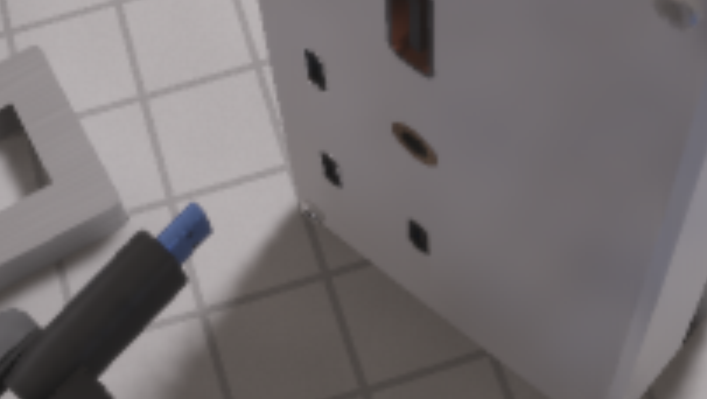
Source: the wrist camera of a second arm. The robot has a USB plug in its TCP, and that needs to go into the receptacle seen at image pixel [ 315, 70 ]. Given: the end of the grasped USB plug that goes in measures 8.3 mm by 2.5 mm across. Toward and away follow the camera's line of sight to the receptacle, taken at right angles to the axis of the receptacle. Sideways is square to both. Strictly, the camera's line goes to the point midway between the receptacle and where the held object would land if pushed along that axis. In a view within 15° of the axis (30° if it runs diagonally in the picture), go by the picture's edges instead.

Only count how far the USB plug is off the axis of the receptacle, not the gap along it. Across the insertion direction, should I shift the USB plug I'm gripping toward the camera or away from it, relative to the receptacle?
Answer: I should shift it toward the camera.
